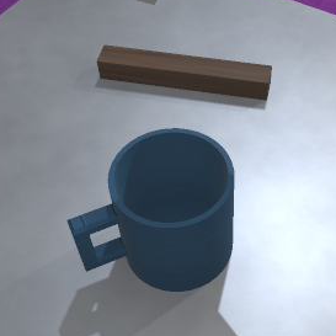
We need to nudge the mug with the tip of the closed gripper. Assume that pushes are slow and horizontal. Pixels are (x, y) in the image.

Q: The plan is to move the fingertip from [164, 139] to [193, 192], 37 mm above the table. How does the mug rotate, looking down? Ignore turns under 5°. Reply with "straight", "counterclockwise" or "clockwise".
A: clockwise
